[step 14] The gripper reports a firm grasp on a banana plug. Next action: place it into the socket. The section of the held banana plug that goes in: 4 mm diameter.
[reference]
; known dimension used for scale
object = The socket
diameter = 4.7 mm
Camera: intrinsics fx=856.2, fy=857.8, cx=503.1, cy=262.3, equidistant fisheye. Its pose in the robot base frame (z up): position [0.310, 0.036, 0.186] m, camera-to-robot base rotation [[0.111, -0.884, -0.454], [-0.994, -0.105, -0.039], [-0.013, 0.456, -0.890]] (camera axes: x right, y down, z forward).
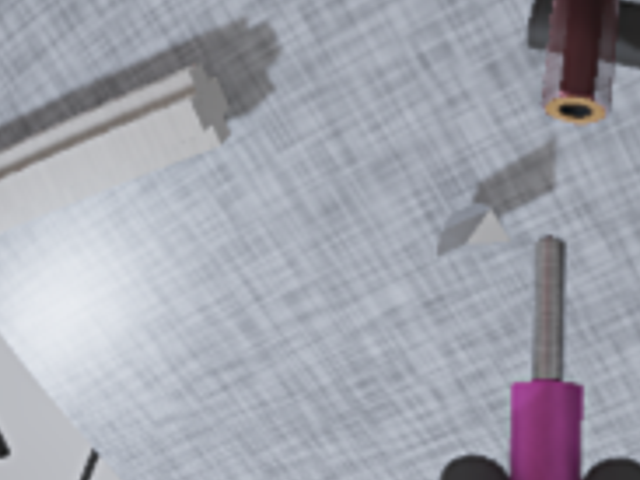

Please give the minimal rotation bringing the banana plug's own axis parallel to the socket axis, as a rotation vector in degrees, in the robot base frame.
[-4, -1, -4]
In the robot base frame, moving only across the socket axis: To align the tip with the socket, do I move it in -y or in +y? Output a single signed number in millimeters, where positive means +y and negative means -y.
-1
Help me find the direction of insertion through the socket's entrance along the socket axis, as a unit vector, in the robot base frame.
[0.75, -0.03, -0.66]
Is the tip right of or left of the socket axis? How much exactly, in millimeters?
1 mm left
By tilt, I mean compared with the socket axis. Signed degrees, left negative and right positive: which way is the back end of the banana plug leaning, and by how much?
+5°
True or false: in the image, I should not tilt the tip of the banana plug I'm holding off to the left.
True
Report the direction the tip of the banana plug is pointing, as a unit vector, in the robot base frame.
[0.74, 0.06, -0.67]
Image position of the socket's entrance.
(575, 110)
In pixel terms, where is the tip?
(550, 238)
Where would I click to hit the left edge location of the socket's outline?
(557, 108)
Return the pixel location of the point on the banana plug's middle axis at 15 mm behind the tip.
(547, 360)
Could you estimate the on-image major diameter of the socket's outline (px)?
36
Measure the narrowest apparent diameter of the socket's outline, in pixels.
15
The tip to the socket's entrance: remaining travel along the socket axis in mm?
18 mm
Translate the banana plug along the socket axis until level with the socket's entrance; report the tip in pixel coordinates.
(564, 109)
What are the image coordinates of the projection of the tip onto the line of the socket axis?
(561, 240)
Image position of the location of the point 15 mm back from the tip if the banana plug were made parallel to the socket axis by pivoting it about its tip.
(536, 359)
